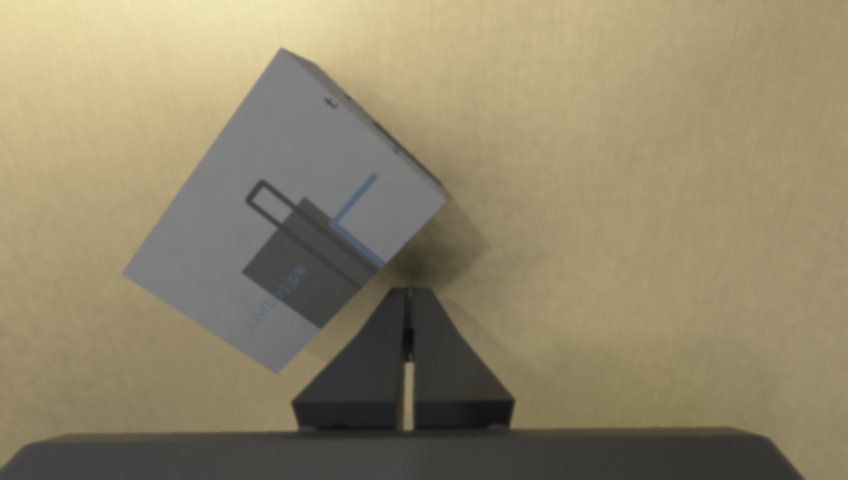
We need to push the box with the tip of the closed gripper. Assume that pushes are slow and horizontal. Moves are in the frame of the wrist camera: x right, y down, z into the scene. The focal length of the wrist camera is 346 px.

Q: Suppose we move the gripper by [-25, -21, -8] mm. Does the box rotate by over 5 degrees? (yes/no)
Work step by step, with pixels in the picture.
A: The push goes from [411, 303] to [333, 244].
In the picture, it goes mostly left.
The center of mass is at [295, 223]. Projected to the push's height, it's at [299, 219].
The push's line passes through the center of mass.
Pushing left, through the center of mass, slides it with almost no turn.
Answer: no

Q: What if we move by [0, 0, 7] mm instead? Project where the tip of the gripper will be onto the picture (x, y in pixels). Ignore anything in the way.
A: [411, 300]
